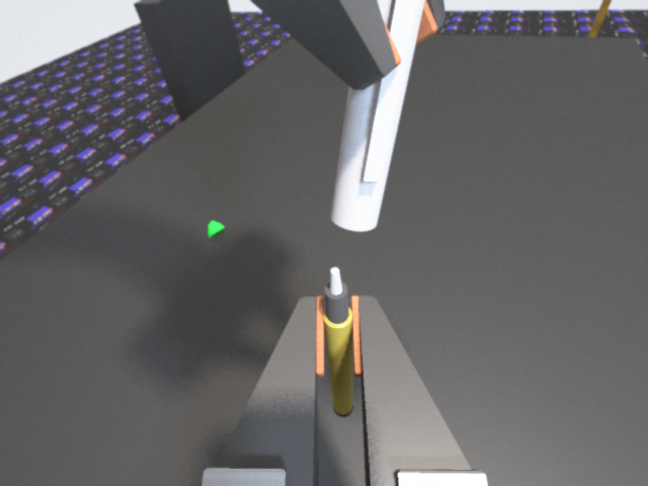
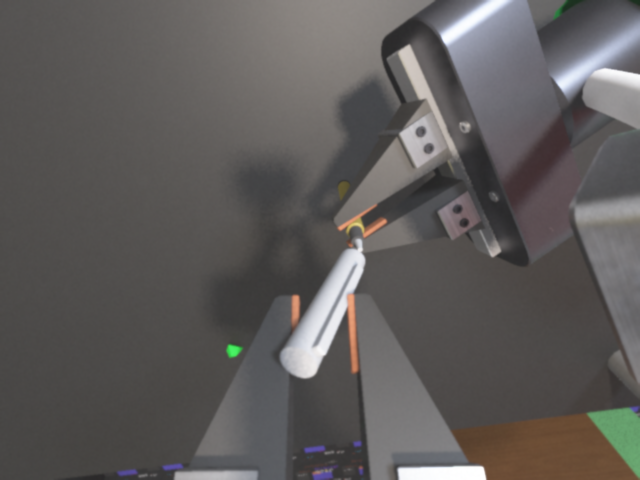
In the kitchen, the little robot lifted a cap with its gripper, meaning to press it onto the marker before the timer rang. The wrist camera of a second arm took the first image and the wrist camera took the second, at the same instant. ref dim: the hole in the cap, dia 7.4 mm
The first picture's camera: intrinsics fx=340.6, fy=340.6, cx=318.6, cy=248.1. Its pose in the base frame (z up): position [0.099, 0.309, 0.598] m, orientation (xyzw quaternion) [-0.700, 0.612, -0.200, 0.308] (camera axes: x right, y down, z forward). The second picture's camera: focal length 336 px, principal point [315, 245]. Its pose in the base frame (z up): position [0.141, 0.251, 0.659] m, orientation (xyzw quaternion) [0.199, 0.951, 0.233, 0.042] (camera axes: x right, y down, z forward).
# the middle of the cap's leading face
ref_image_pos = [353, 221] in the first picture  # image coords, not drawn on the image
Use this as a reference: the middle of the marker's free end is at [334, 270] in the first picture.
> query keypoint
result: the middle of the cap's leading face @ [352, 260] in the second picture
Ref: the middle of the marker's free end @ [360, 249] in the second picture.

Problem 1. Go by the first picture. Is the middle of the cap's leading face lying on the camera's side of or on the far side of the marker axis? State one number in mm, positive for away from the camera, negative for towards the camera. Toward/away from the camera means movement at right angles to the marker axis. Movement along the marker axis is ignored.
2.5
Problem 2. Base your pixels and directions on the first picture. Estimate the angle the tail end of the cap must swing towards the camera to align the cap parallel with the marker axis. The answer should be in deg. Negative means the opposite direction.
17
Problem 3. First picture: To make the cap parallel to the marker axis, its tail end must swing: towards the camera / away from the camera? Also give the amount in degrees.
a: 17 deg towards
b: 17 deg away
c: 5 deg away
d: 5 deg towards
a
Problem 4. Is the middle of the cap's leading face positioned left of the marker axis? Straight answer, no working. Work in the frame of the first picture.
No
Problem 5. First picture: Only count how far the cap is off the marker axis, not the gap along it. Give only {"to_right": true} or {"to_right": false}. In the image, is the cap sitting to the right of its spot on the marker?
{"to_right": true}
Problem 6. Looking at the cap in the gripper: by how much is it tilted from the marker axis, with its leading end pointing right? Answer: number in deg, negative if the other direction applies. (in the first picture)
-10
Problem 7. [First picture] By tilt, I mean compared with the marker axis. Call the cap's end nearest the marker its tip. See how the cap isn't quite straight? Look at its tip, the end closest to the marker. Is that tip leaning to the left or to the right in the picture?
Left
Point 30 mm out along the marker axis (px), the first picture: [328, 159]
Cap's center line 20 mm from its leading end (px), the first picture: [371, 122]
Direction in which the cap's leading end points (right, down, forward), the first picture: [-0.11, 0.86, 0.50]
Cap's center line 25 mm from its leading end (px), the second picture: [333, 296]
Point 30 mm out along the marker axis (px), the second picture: [370, 290]
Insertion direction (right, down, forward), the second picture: [0.00, -0.44, 0.90]
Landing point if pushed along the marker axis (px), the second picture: [349, 244]
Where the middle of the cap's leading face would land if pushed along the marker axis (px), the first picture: [353, 262]
